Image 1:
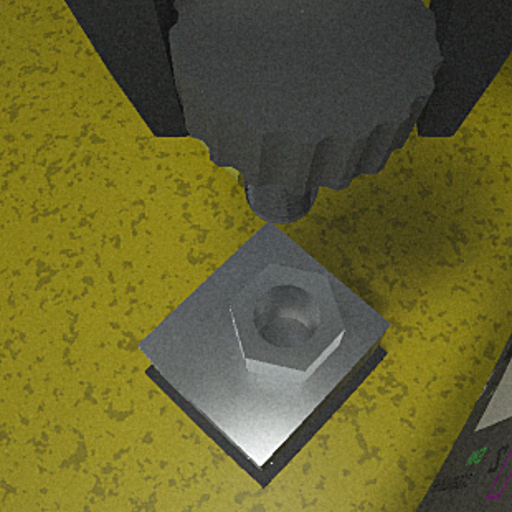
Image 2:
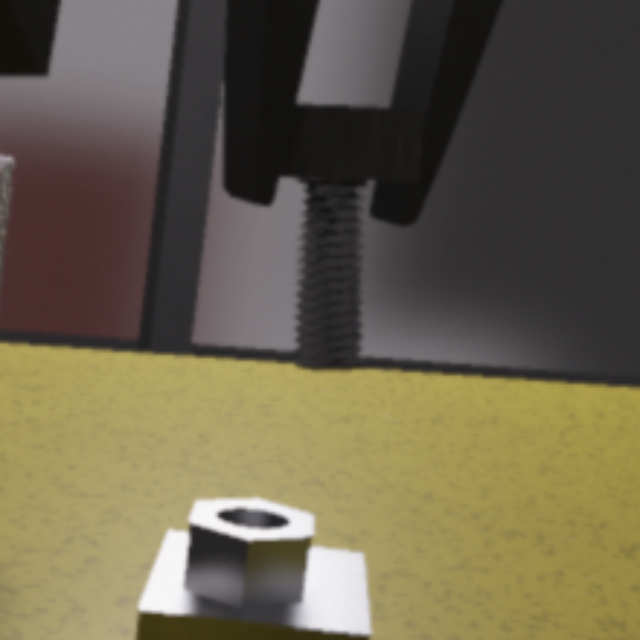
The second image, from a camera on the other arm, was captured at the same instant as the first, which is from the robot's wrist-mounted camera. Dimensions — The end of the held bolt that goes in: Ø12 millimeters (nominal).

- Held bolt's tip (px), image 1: [279, 192]
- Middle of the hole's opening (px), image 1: [286, 315]
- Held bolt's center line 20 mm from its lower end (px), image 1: [290, 131]
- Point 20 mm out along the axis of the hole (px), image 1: [288, 280]
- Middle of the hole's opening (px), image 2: [253, 518]
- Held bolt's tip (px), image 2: [328, 366]
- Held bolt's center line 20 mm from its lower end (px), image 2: [331, 247]
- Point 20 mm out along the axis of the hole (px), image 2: [267, 407]
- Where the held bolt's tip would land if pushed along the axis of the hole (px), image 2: [305, 537]
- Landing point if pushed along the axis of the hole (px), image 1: [278, 262]

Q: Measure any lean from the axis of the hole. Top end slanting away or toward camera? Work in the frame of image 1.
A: toward

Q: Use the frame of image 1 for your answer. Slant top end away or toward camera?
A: away

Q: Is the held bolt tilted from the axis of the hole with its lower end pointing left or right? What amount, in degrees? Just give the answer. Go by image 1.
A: 4° left

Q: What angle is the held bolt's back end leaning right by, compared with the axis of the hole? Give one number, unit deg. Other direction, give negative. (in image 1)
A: 4

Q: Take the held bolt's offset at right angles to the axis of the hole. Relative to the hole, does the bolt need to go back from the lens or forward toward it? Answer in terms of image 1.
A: Forward toward the lens, 11.7 mm.

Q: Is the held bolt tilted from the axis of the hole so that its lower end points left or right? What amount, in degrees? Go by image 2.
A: 6° right

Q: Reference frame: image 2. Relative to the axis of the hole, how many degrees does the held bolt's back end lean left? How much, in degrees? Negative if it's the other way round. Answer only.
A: 6
